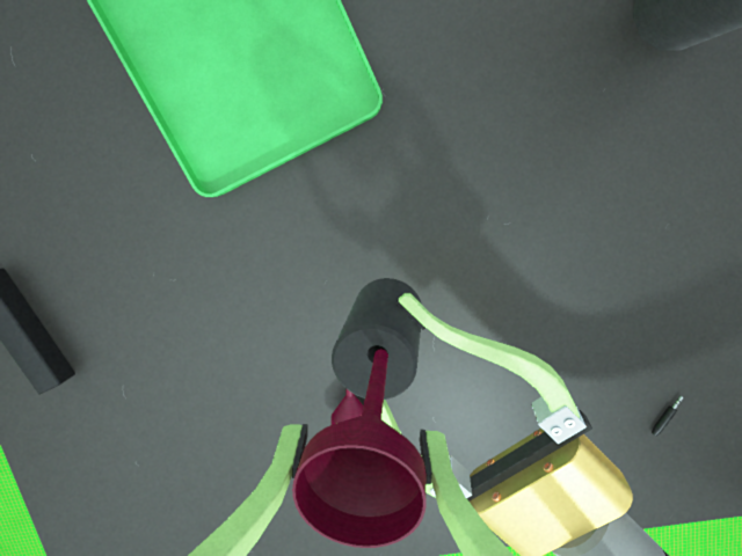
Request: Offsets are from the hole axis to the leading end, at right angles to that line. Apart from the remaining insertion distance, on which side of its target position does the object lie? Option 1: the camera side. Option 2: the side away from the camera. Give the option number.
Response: 1
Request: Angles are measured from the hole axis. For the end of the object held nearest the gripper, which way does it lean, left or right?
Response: right
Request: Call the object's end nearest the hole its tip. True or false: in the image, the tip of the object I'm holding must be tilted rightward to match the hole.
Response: True
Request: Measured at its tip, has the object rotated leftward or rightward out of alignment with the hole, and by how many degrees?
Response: Leftward, 3°
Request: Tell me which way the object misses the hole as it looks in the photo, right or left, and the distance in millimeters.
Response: Right, 1.7 millimeters
